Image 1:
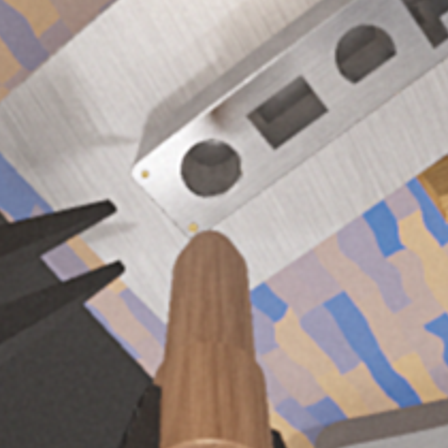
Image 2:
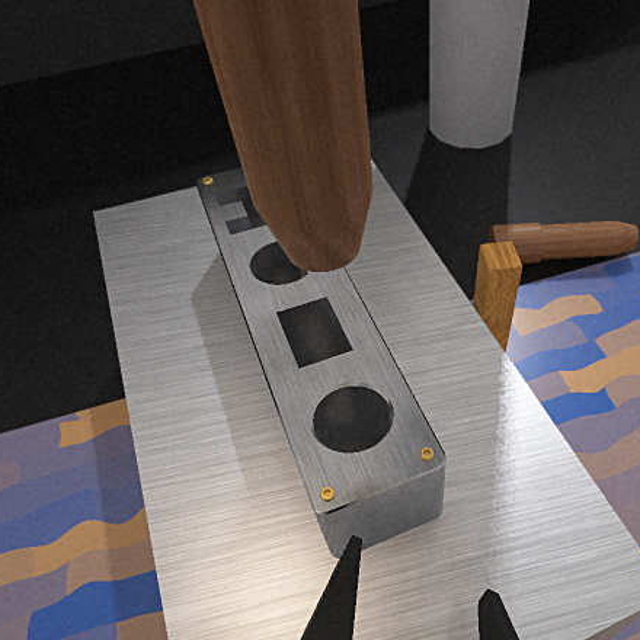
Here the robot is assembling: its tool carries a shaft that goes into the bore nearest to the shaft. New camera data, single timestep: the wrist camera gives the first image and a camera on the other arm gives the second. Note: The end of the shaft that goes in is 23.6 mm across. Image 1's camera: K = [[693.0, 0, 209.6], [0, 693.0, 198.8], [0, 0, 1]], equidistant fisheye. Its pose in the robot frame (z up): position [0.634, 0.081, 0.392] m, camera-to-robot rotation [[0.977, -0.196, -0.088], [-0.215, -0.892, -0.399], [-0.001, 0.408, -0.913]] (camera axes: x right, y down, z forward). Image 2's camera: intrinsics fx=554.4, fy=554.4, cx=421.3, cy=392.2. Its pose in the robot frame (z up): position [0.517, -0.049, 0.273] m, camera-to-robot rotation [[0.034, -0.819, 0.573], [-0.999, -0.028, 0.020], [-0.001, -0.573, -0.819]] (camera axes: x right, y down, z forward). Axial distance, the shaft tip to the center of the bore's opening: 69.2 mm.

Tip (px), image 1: [210, 251]
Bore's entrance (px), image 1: [211, 169]
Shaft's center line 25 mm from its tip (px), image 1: [210, 291]
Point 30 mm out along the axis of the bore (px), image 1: [211, 198]
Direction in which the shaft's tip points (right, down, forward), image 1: [0.00, -0.41, 0.91]
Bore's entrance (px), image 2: [351, 415]
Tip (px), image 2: [323, 246]
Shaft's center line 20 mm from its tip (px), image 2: [307, 162]
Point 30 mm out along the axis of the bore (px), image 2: [340, 357]
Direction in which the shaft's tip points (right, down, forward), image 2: [0.00, 0.57, 0.82]
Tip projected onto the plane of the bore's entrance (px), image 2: [355, 417]
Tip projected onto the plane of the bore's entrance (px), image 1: [210, 172]

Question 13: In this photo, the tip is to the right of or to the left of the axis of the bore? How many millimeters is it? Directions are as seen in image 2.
Right, 0.9 mm

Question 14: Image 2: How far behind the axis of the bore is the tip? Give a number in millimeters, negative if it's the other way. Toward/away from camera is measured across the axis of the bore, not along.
-1.0
